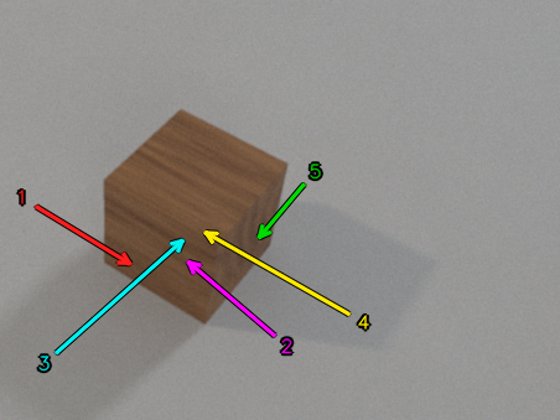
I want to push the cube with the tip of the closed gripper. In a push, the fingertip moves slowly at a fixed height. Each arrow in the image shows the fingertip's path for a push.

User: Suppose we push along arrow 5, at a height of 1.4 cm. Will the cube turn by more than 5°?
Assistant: Yes
